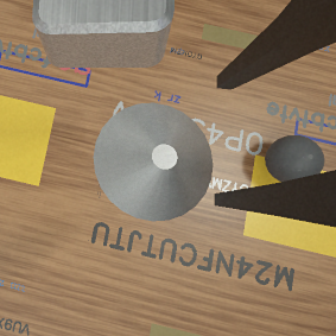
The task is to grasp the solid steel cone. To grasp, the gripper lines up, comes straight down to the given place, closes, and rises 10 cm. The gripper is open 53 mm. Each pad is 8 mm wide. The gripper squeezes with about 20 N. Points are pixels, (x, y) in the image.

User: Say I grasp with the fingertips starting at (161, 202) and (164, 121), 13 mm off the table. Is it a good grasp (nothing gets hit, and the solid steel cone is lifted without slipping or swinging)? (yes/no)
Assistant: no
